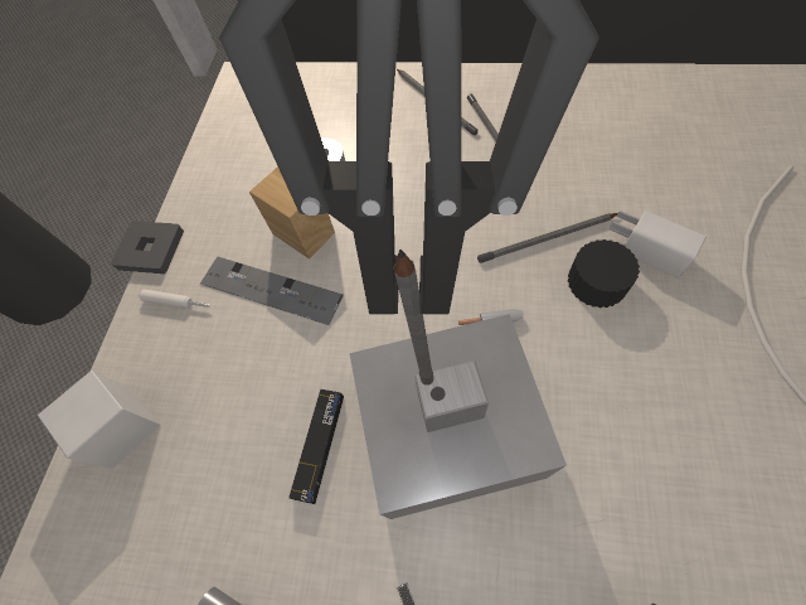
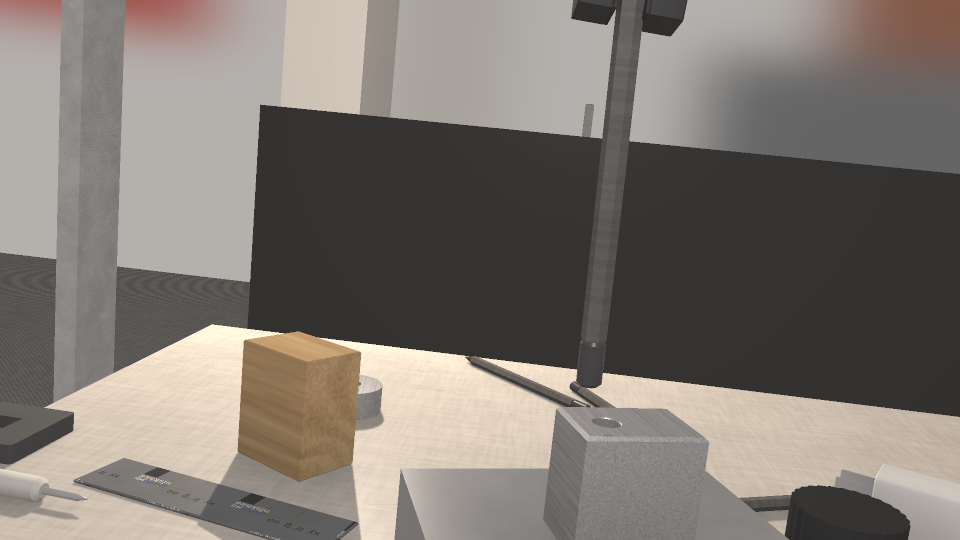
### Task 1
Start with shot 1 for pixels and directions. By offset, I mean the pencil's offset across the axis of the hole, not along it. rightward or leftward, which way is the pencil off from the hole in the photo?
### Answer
leftward

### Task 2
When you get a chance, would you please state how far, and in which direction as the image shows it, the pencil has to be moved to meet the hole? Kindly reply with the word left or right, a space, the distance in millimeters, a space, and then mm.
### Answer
right 5 mm

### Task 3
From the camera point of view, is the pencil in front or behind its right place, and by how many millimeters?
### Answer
Behind, 6 mm

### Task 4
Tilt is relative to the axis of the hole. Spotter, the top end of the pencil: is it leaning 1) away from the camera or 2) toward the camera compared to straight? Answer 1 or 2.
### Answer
2

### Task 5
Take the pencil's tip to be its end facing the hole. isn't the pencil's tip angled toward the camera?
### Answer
no

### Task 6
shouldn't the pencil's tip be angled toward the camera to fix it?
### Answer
yes
